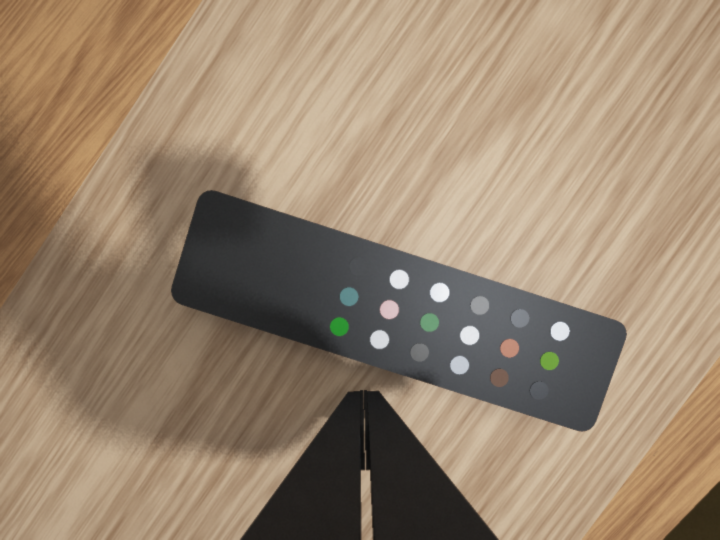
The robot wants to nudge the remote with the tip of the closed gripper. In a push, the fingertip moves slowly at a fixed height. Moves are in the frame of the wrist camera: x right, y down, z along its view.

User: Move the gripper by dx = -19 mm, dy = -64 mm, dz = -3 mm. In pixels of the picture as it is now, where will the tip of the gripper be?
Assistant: (317, 253)

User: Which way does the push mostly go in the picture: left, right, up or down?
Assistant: up

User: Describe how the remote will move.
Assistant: It slides, and turns clockwise by about 25° (seen from above).

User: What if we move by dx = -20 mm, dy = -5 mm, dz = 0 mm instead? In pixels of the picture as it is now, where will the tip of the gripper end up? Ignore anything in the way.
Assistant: (315, 395)

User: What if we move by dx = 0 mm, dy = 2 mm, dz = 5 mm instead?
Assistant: (363, 409)

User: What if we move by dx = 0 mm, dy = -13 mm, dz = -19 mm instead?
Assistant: (365, 393)

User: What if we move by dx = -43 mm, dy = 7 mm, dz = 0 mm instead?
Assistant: (260, 425)

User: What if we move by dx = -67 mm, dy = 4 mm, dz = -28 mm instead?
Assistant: (166, 453)
